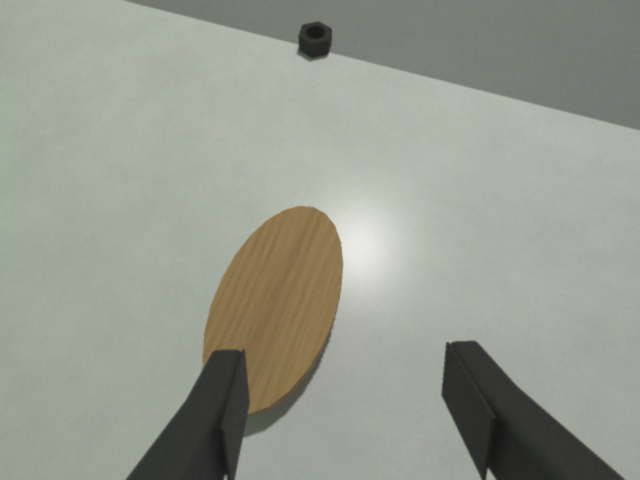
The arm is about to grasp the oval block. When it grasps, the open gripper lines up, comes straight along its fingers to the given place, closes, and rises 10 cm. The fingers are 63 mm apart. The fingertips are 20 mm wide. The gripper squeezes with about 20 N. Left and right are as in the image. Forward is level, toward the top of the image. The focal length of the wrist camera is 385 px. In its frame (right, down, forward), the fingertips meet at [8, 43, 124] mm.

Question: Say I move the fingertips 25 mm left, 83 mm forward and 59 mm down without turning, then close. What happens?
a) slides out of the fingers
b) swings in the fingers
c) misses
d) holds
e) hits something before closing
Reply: c

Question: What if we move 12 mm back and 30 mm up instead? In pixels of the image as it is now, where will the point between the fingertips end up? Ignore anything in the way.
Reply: [356, 407]

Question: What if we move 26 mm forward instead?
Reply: [343, 296]

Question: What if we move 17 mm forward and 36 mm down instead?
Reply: [339, 343]

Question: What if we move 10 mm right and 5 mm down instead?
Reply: [375, 374]

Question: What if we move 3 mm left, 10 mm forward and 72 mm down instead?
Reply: [330, 372]

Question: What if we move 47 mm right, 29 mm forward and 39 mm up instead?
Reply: [529, 239]
